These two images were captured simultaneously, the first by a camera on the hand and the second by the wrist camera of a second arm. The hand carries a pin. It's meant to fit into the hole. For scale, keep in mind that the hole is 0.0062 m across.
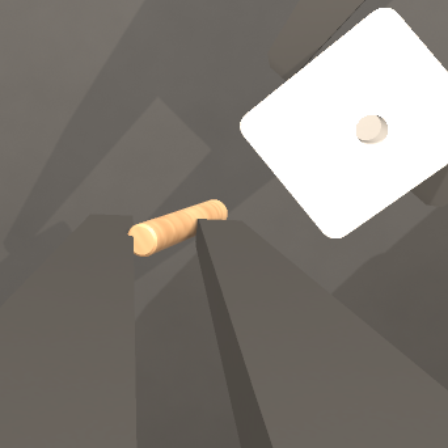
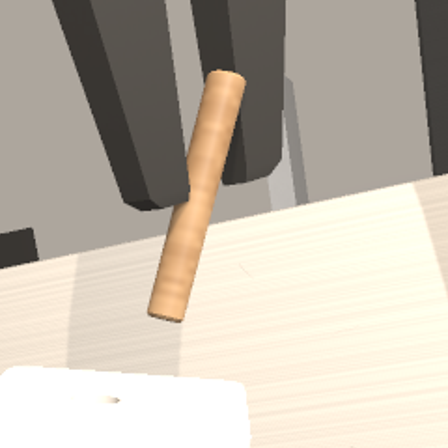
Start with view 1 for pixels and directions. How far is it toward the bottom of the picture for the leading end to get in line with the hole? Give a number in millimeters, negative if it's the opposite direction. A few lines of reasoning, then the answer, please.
Leading end at (215, 212), hole at (371, 130)
Gap along the axis ≈ 6.1 mm
Pushed straight in, it lands at (218, 208)
Its miss has a component of 82.8 px toward the bottom of the picture
Scale that way ≈ 4.81 px/mm
Offset = 82.8 / 4.81 = 17.2 mm
=> -17.2
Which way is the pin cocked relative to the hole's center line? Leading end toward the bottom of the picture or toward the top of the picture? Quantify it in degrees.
down, 1 deg
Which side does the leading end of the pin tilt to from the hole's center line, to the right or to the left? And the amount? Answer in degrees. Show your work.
Leading end at (215, 212)
30 mm back along its center line: (154, 235)
If it were straight, that would be at (194, 241)
The difference has a component of 41.0 px to the left
At about 5.84 px/mm, that's 41.0 / 5.84 = 7.0 mm
Its rear end leans asin(7.0 / 30) = 13° that way, so its leading end points to the right
=> right, 13 deg
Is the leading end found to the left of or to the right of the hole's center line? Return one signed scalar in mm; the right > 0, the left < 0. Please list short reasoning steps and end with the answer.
Leading end at (215, 212), hole at (371, 130)
Gap along the axis ≈ 6.1 mm
Pushed straight in, it lands at (218, 208)
Its miss has a component of 149.4 px to the left
Scale that way ≈ 5.02 px/mm
Offset = 149.4 / 5.02 = 29.8 mm
=> -29.8
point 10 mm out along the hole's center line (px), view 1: (376, 133)
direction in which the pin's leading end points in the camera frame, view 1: [0.51, -0.12, 0.85]
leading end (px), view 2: (164, 319)
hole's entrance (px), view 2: (95, 399)
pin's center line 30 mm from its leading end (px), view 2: (217, 113)
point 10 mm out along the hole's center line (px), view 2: (100, 316)
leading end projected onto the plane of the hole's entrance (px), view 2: (160, 360)
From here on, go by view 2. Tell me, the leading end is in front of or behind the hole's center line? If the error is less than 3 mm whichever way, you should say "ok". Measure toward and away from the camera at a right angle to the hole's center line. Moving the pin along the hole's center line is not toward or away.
behind
